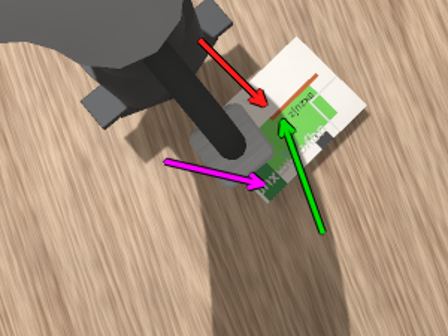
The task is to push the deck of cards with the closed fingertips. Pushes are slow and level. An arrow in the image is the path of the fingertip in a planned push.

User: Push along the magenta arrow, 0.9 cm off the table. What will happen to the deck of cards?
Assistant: It slides, and turns counterclockwise by about 20° (seen from above).
